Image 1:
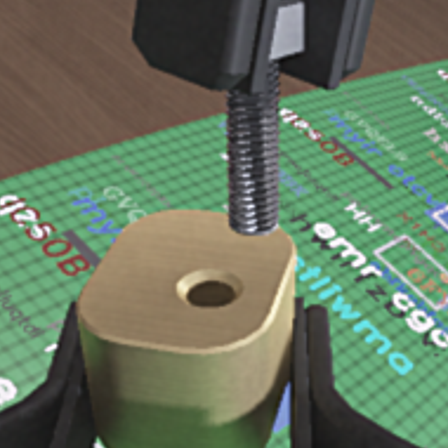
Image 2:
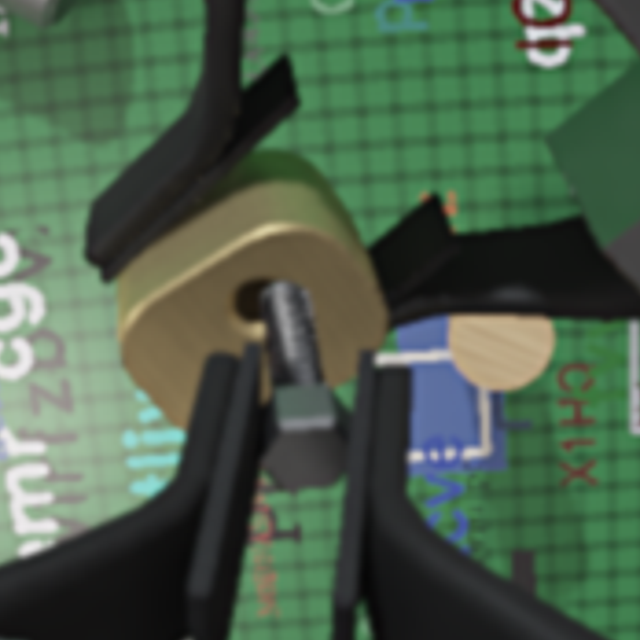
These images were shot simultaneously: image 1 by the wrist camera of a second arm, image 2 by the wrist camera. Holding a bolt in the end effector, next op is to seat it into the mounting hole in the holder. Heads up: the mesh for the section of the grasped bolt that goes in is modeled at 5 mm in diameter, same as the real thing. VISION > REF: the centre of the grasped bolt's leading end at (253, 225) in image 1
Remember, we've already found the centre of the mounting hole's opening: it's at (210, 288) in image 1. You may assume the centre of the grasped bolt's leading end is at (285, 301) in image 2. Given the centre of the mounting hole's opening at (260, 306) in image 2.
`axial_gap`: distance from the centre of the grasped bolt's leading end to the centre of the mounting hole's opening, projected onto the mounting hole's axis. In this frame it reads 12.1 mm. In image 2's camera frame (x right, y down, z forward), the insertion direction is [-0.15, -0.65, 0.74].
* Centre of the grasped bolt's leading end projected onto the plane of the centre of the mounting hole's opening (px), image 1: (253, 324)

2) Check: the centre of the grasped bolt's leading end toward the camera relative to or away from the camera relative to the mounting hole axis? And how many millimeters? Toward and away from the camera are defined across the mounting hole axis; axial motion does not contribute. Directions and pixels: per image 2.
7.6 mm toward

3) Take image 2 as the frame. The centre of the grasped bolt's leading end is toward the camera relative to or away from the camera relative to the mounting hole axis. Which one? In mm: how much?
7.6 mm toward
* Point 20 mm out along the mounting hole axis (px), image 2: (283, 418)

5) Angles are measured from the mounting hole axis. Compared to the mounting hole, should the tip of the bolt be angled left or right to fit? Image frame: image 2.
Left.
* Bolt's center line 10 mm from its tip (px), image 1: (252, 128)
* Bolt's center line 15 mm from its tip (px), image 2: (299, 400)
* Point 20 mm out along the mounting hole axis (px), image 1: (204, 123)

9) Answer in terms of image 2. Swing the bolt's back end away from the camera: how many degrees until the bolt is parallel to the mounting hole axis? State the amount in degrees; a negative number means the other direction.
-3

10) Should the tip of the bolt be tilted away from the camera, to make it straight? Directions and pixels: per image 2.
Yes
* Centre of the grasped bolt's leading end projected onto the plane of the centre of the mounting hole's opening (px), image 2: (270, 240)
